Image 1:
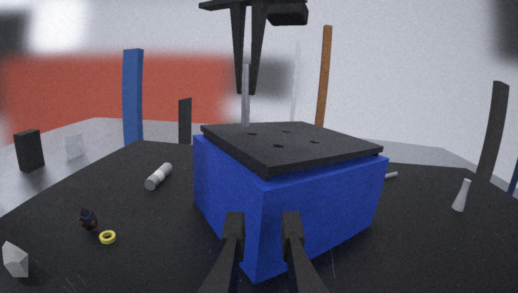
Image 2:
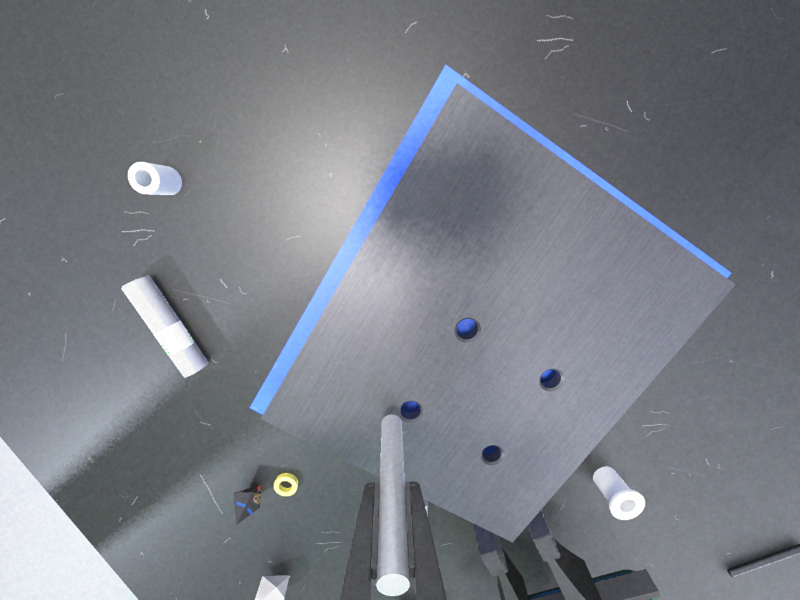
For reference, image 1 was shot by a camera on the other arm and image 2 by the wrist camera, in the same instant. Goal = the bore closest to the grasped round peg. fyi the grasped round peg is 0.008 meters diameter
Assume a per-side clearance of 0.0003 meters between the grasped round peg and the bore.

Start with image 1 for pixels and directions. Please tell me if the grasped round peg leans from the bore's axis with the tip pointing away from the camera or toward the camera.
away
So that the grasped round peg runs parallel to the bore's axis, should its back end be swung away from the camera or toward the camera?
away
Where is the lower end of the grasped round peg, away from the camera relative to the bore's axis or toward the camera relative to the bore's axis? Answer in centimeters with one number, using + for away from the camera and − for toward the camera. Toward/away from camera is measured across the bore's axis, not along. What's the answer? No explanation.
0.3
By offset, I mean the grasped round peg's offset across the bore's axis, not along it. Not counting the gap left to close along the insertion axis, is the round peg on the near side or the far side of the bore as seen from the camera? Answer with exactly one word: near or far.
far
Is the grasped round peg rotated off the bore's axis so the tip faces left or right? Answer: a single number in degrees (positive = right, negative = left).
2
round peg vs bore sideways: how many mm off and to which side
7 mm, left
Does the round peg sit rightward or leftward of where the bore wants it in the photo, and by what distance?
Leftward, 7 mm
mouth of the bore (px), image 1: [252, 133]
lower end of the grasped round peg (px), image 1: [245, 125]
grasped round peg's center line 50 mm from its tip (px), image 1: [246, 73]
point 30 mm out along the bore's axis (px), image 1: [254, 102]
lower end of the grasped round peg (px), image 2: [391, 422]
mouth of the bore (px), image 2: [410, 411]
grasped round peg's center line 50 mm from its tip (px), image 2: [392, 548]
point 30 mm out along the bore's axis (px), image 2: [415, 462]
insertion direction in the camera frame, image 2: [-0.03, -0.26, 0.97]
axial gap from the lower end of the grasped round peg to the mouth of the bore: 0.7 cm
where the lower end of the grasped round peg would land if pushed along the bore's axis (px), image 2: [391, 413]
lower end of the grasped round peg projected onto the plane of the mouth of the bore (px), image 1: [244, 132]
